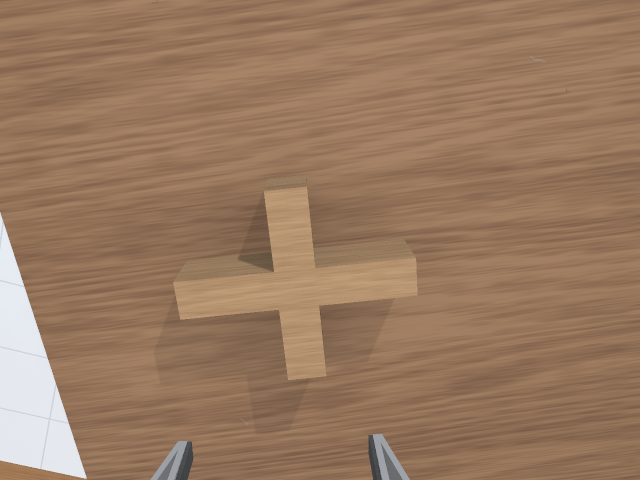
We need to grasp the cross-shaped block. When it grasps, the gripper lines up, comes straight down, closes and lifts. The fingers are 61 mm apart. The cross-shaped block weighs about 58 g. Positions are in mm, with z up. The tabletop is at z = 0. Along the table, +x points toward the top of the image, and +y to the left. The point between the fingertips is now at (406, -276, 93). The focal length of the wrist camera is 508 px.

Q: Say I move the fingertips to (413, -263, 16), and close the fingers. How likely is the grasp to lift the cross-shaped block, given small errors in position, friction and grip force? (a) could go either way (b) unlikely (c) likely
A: a
